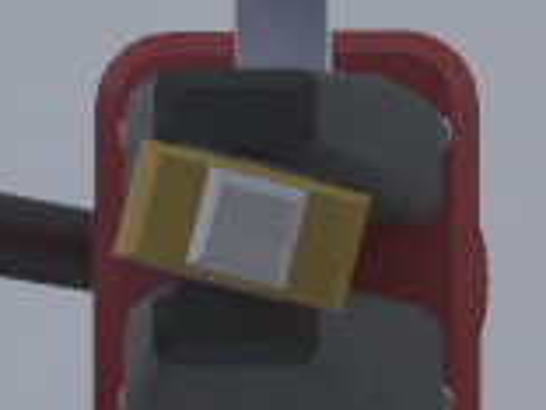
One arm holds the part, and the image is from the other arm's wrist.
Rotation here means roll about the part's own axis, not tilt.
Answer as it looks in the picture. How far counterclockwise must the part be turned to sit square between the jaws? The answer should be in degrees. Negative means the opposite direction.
14

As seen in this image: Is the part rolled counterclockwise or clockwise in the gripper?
clockwise

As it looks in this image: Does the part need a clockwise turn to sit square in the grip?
no

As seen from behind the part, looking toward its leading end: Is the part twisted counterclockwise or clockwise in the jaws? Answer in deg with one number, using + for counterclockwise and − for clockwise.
14
